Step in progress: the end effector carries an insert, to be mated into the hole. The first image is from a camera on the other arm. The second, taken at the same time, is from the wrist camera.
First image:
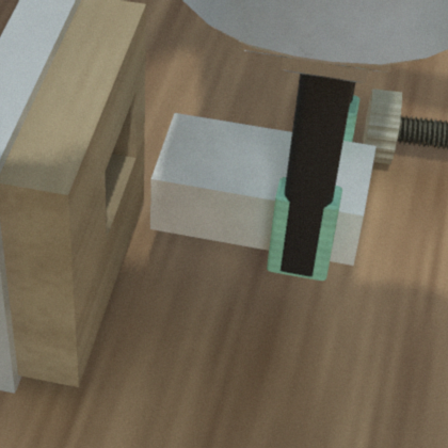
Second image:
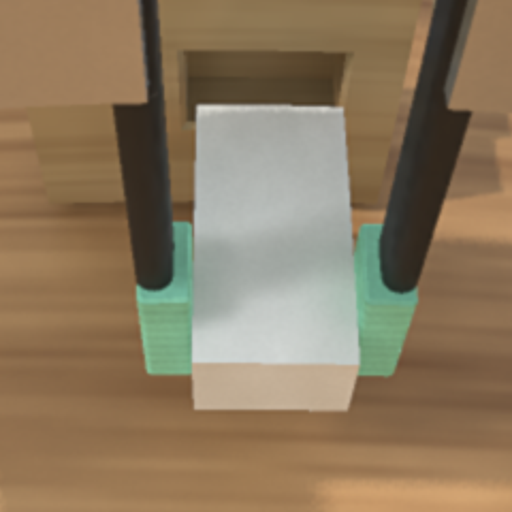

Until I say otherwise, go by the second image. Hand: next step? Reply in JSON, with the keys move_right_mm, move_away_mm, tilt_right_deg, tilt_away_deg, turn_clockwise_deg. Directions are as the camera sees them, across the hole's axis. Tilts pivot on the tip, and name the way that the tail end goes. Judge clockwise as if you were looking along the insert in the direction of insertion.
{"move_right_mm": -0.6, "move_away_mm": -0.4, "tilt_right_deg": 0, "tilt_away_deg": 0, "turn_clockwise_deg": 0}
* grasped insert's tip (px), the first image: (162, 170)
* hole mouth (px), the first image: (121, 164)
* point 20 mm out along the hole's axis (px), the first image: (208, 179)
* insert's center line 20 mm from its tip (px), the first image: (250, 185)
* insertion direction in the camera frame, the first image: [-0.97, -0.18, 0.13]
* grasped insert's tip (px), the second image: (268, 135)
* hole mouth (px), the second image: (263, 91)
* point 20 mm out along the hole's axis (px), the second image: (266, 186)
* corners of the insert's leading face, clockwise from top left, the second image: (197, 105), (343, 107), (334, 165), (198, 163)
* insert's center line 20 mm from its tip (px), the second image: (270, 236)
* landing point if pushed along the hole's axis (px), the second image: (267, 93)
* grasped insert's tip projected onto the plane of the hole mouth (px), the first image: (122, 163)

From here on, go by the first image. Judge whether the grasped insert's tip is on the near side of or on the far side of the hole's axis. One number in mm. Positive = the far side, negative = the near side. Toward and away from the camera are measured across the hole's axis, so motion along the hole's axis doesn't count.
1

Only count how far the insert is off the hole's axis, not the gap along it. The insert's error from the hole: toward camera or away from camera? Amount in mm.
Away from camera, 1 mm.
